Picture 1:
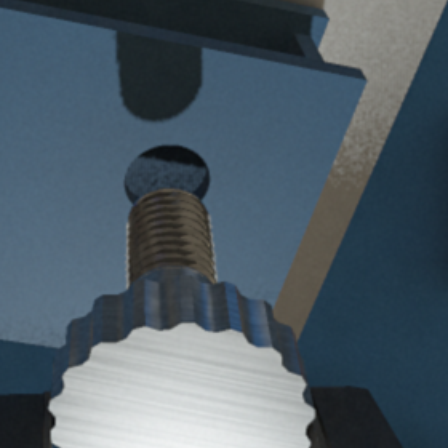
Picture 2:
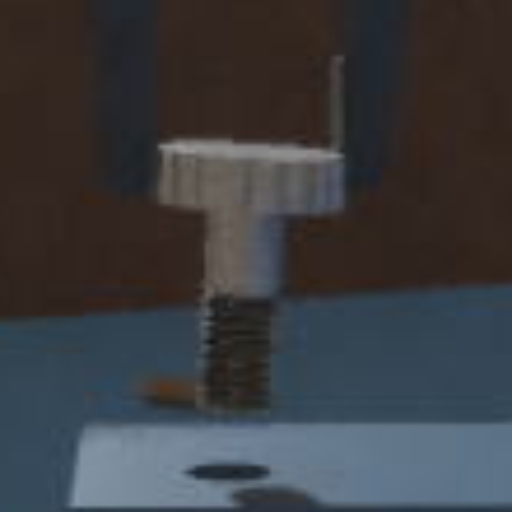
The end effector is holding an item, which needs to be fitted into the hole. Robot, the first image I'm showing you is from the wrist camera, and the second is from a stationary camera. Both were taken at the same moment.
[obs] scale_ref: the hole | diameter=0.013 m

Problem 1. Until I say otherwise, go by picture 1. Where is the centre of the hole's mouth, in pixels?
x=167, y=181
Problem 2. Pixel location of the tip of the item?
x=168, y=220
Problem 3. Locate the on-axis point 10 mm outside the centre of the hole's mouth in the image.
x=174, y=219
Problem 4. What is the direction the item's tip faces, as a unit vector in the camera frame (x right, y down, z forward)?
[0.04, -0.51, 0.86]
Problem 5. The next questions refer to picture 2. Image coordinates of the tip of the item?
x=234, y=407
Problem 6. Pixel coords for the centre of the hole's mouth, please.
x=229, y=472
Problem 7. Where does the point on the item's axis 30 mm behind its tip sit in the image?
x=246, y=213
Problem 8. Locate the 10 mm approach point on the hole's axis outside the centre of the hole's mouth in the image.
x=228, y=408
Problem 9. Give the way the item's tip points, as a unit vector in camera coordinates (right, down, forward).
[-0.04, 0.99, 0.14]
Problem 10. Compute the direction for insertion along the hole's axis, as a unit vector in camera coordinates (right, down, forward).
[0.04, 0.99, 0.14]
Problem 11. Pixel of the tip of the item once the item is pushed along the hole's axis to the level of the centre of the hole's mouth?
x=234, y=471
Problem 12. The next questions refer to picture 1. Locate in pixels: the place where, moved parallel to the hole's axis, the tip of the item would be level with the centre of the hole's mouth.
x=160, y=182
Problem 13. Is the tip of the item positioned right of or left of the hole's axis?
Left
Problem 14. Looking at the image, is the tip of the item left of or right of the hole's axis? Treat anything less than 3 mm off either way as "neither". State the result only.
neither
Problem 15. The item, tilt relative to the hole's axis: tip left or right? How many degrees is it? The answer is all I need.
Right, 4.3 deg
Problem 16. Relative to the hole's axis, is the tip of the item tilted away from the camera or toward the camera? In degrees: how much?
Away, 1.1 deg
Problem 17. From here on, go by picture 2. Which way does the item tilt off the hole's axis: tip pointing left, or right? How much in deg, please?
Left, 4.3 deg
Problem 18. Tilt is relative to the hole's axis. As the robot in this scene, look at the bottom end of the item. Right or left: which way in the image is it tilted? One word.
left
